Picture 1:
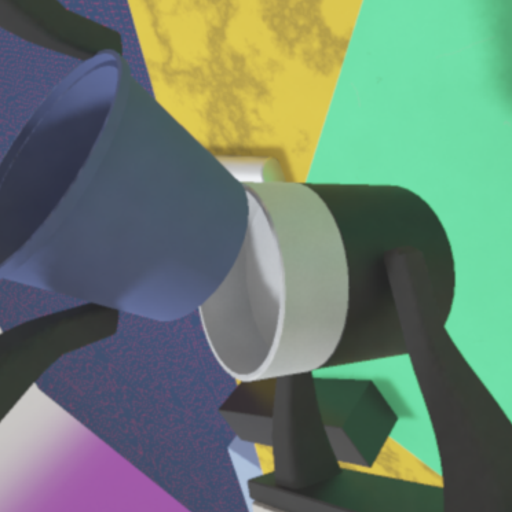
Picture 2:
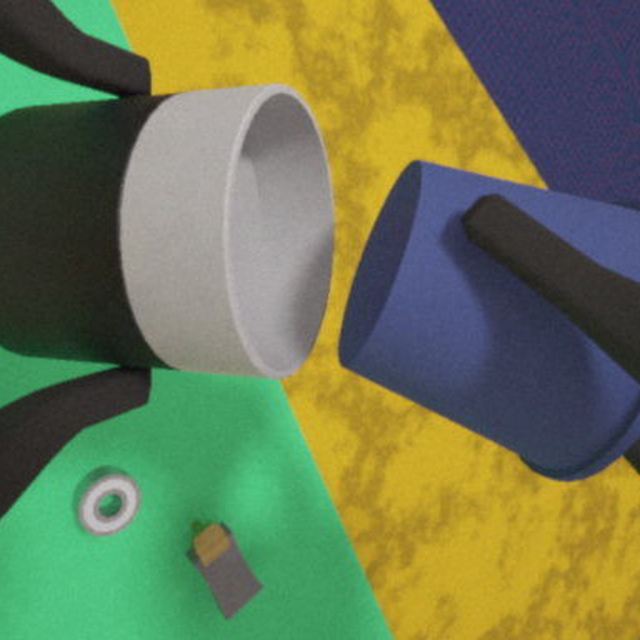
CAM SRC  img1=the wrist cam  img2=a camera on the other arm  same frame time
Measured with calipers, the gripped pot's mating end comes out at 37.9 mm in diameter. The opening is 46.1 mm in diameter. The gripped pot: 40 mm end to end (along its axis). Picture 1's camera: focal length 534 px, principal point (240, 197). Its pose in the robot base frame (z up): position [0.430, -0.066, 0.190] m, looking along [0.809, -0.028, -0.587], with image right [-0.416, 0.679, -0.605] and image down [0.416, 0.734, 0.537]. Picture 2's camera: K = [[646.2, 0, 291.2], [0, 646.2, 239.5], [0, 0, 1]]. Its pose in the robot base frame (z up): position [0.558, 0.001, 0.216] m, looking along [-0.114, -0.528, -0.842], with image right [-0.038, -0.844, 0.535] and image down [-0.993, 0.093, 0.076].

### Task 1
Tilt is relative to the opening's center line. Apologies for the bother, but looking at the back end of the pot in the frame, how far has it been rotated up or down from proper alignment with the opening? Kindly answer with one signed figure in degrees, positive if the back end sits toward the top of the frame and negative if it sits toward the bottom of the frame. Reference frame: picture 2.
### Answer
-19°
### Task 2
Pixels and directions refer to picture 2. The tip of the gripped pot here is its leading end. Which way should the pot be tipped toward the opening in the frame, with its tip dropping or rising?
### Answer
dropping
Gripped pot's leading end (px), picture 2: (376, 262)
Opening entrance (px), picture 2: (291, 232)
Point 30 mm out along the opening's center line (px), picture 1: (111, 287)
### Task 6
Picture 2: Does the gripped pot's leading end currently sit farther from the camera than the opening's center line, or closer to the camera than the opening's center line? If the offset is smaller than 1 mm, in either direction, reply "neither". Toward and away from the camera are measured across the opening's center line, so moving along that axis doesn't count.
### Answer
Farther
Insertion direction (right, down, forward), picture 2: [-0.93, -0.01, 0.36]
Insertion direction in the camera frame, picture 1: [0.89, 0.01, 0.45]
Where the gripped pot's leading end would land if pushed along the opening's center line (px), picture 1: (236, 241)
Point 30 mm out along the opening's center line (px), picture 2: (476, 232)
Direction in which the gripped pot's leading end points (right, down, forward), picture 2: [-0.94, -0.34, -0.05]
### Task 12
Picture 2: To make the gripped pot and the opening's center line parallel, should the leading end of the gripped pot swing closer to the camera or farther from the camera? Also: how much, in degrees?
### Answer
24° farther
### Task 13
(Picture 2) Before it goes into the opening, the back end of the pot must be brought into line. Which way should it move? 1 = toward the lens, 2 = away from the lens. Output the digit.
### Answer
1
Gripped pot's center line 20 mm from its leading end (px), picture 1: (120, 203)
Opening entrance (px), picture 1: (232, 278)
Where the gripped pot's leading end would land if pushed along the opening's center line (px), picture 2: (308, 261)
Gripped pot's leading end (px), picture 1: (188, 243)
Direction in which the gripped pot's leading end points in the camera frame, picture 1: [0.67, 0.47, 0.57]
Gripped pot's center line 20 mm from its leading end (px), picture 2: (483, 300)
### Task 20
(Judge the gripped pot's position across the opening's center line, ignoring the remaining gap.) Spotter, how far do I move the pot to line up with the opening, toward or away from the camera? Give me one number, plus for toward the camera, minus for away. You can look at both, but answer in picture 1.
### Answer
-3.5 mm
